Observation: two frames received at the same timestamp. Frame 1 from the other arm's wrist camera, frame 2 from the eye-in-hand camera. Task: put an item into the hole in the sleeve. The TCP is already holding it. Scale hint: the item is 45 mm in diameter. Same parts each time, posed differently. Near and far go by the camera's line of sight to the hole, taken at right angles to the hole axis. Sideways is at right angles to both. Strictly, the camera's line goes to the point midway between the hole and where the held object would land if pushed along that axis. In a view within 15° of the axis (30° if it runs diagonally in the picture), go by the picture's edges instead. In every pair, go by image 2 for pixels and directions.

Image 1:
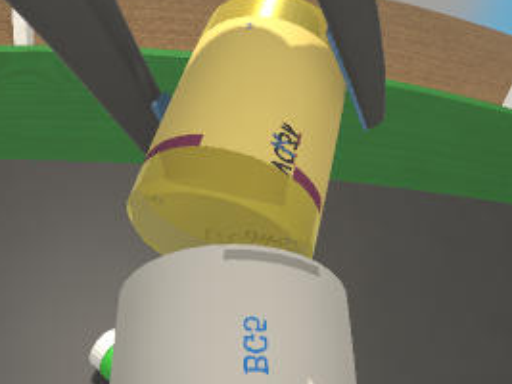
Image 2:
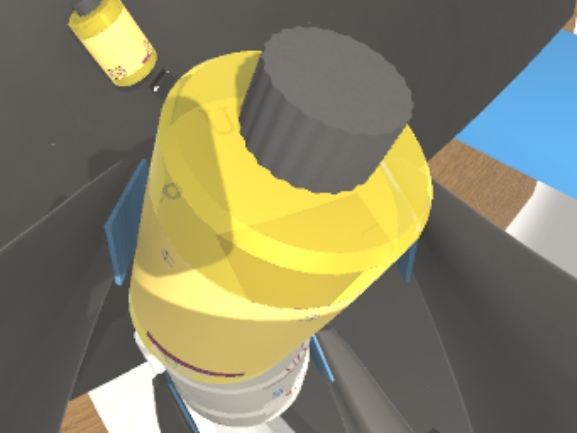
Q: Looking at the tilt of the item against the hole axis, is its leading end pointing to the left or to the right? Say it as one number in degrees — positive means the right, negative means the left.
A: -16
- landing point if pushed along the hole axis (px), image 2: (219, 326)

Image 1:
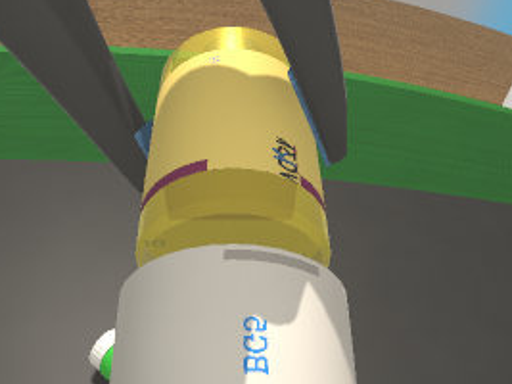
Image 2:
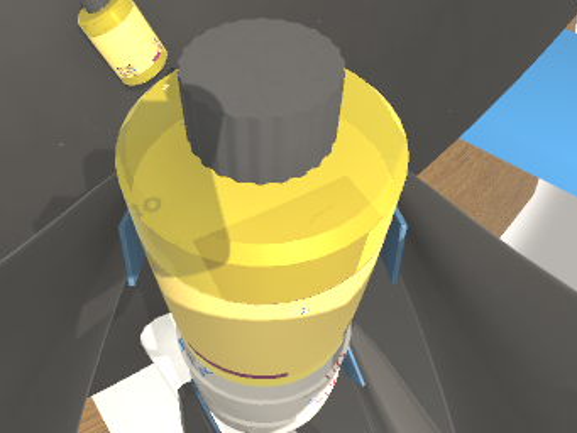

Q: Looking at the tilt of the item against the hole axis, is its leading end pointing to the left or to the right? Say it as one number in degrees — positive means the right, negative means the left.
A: 0
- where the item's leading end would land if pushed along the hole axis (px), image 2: (263, 322)

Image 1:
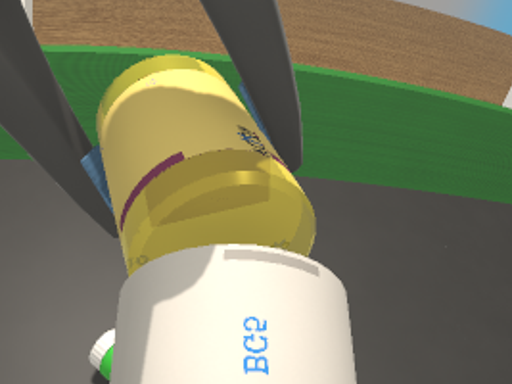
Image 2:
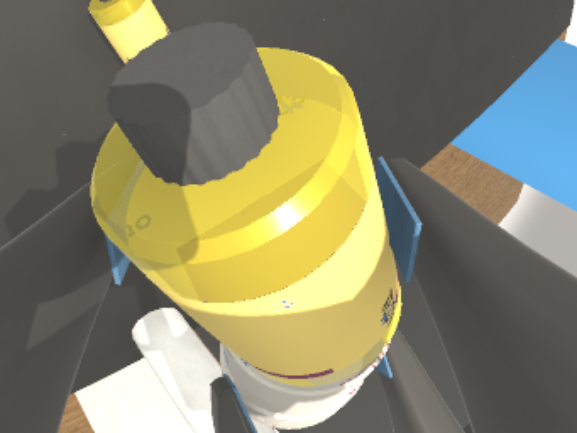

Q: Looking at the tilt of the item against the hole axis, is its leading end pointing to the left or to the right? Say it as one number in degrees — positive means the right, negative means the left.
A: 20
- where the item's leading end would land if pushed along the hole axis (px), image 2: (309, 323)

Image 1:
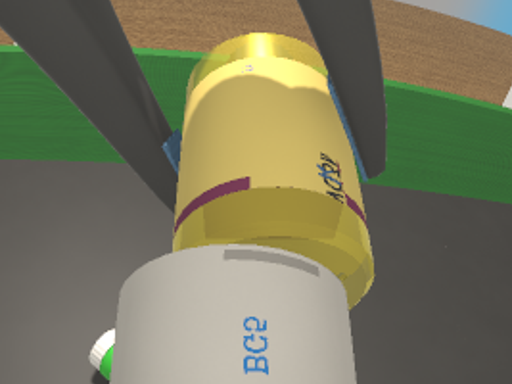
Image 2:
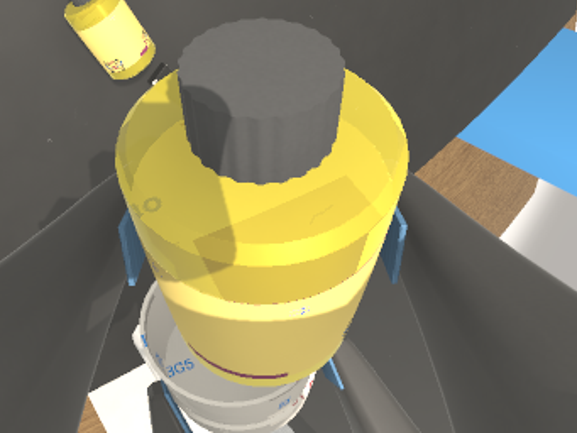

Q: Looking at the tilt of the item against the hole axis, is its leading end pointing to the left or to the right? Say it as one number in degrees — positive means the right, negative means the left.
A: 0
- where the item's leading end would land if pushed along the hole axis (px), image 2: (263, 314)
